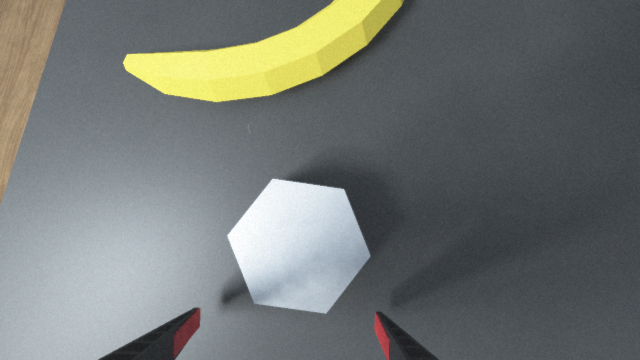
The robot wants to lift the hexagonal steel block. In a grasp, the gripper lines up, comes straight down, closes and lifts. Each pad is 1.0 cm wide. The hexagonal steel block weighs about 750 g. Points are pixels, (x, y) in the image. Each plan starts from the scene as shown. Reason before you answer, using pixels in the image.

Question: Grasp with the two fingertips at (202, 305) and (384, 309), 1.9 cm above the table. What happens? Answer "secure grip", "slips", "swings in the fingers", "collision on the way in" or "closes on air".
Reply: Way in: clear.
The fingers overlap it by 1.3 cm from their tips.
They meet a corner or a slope.
That's too steep for friction to hold.
Answer: slips

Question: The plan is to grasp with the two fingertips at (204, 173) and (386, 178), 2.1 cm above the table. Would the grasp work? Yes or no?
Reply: Way in: clear.
The fingers overlap it by 1.1 cm from their tips.
They only catch its edge, so the first finger pushes it aside.
Answer: No

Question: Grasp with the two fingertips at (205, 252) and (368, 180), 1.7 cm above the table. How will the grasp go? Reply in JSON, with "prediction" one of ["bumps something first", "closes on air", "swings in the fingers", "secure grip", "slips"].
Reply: Way in: clear.
The fingers overlap it by 1.5 cm from their tips.
Width at the pads: 5.8 cm
Once gripped, the pads press on it head-on.
Weight: about 750 g
Center of mass: (301, 239), 1.4 cm horizontally from the middle of where it's gripped
The pads can hold that.
Answer: {"prediction": "secure grip"}

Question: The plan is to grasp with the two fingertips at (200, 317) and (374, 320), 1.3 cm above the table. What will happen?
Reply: Way in: clear.
Between the pads: nothing. They close 0.7 cm to the side of it.
Answer: The fingers miss it, and close on air.

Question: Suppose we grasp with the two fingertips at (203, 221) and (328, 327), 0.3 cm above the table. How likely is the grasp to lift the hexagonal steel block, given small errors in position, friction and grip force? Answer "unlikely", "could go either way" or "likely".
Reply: Way in: clear.
The fingers overlap it by 2.9 cm from their tips.
They meet a corner or a slope.
That's too steep for friction to hold.
Answer: unlikely
